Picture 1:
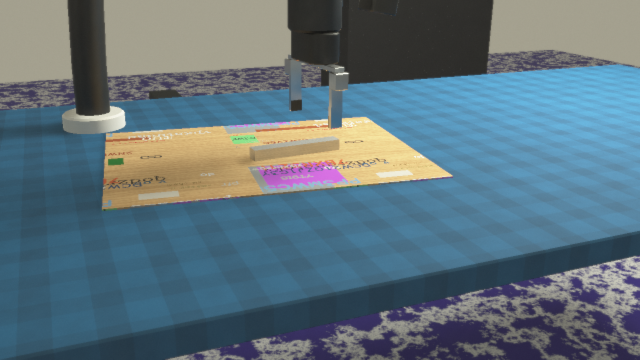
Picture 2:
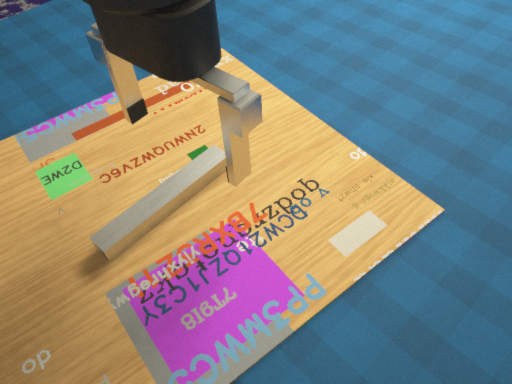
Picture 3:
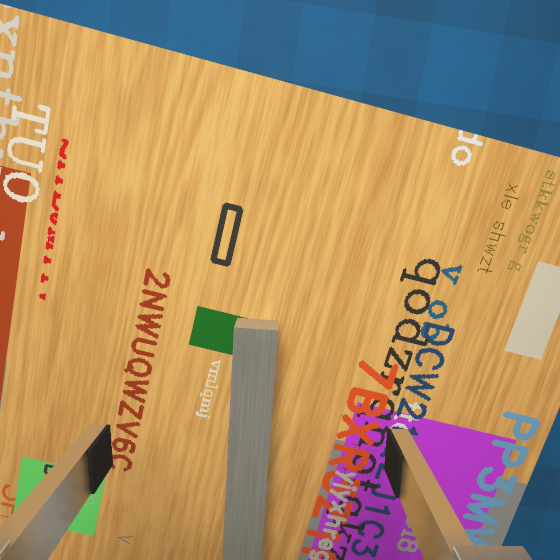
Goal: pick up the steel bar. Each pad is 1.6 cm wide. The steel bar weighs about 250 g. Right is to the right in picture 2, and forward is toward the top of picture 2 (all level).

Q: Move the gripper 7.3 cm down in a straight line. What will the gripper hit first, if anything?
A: The table
